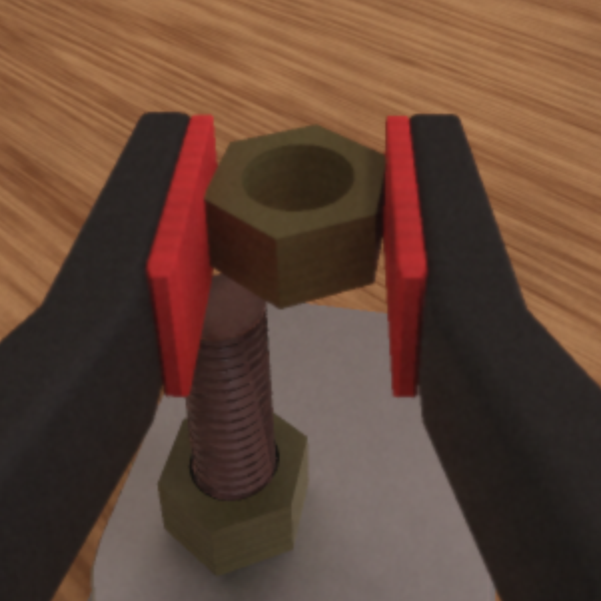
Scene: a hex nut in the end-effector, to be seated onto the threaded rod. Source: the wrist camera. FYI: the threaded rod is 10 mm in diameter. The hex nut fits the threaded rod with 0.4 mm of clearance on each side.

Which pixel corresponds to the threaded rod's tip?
(220, 302)
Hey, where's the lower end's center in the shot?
(300, 245)
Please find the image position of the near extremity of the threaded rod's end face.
(220, 336)
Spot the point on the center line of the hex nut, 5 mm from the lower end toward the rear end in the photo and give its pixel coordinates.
(299, 205)
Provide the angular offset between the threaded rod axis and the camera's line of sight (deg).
46.9 degrees
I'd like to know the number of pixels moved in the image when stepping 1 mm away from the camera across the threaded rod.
6.7
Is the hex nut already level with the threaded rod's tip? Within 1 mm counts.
No
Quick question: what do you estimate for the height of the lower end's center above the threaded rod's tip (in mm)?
8.9 mm
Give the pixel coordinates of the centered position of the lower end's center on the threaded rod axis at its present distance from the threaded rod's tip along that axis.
(214, 236)
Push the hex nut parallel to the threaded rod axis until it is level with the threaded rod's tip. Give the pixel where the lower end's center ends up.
(302, 312)
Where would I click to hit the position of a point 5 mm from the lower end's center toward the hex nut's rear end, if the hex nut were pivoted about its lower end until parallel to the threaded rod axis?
(299, 205)
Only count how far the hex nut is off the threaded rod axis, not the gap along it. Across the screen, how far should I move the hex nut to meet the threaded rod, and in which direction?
8.6 mm to the left
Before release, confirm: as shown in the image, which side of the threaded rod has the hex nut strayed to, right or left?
Right
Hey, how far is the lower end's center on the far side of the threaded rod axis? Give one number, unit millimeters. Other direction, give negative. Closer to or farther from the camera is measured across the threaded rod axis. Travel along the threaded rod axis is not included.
-2.5
